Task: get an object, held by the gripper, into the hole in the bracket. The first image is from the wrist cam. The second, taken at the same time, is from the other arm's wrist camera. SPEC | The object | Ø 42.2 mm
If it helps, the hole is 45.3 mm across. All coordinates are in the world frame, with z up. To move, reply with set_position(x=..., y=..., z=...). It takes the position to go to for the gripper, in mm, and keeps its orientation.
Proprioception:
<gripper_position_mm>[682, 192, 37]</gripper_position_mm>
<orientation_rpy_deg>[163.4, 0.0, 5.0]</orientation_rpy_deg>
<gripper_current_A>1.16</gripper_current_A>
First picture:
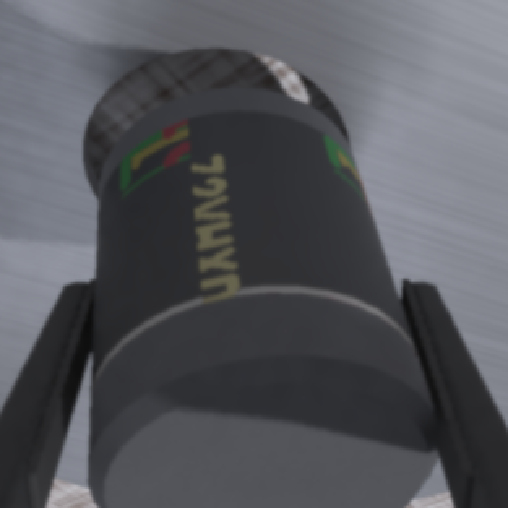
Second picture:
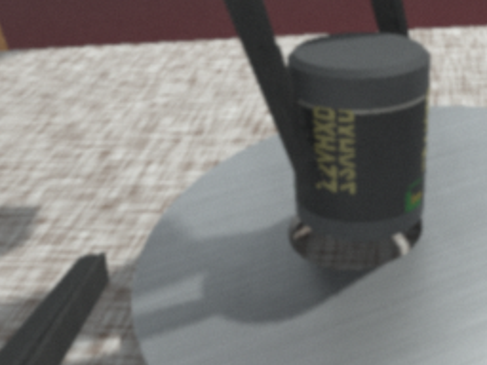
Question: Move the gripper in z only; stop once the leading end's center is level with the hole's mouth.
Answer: set_position(x=682, y=192, z=32)
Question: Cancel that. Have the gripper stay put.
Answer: set_position(x=682, y=192, z=37)
